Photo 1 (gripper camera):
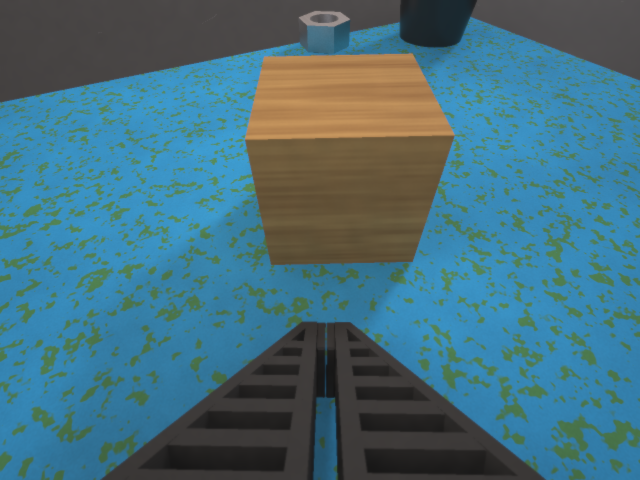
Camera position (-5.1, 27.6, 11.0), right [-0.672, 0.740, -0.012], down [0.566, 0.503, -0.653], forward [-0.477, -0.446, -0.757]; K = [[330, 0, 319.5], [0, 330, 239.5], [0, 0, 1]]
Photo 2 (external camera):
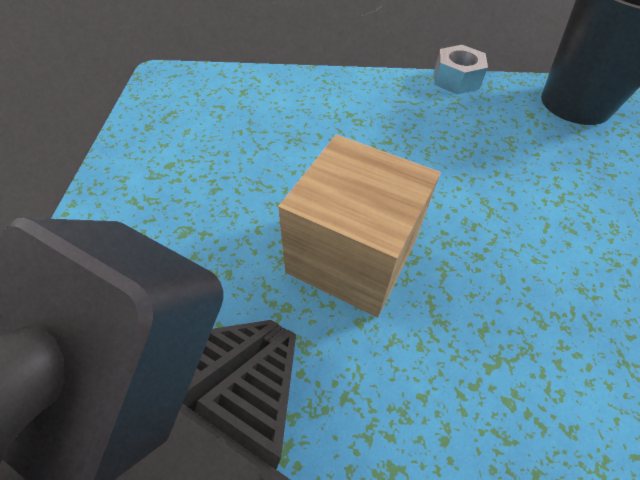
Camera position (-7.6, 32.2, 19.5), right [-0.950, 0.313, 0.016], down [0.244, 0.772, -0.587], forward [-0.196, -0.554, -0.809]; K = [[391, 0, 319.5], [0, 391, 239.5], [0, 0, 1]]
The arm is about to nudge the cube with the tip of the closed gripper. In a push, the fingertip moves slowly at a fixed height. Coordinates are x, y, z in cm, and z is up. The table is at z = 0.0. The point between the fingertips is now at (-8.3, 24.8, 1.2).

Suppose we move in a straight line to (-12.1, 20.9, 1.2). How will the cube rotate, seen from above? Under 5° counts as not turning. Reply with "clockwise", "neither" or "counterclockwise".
clockwise
